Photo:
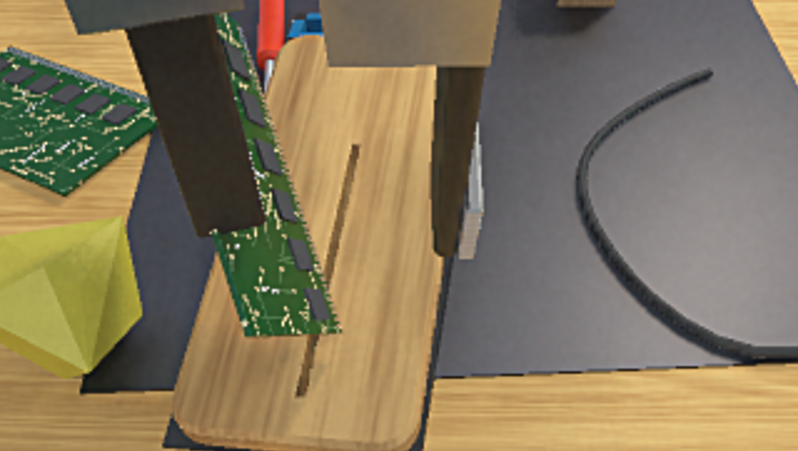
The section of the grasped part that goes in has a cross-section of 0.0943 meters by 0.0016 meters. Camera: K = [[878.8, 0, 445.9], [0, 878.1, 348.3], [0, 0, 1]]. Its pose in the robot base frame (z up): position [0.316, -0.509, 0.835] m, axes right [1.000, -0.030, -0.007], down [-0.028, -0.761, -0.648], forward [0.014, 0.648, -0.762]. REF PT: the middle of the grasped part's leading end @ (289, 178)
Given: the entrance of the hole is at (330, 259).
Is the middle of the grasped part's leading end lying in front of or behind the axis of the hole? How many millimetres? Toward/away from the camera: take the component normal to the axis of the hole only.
11.4 mm behind
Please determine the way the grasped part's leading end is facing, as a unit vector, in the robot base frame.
[0.22, 0.65, -0.73]
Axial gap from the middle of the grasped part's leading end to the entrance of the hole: 26.6 mm
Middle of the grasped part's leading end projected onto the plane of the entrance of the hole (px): (304, 235)
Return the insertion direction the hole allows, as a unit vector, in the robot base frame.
[0.03, 0.17, -0.98]
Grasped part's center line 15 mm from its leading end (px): (267, 169)
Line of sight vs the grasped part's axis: 24°
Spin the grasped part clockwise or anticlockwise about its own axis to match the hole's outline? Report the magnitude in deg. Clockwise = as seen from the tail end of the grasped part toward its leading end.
22° clockwise
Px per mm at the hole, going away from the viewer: 2.6
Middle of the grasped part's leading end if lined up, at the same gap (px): (316, 203)
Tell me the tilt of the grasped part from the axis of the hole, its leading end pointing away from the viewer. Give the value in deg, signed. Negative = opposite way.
28
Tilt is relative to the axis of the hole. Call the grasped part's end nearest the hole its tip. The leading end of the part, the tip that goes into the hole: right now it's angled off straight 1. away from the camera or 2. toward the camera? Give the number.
1
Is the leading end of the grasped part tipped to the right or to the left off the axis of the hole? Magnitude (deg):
18° right
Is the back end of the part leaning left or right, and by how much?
Left, 18°
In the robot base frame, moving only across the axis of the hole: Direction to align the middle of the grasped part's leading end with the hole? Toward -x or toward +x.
+x
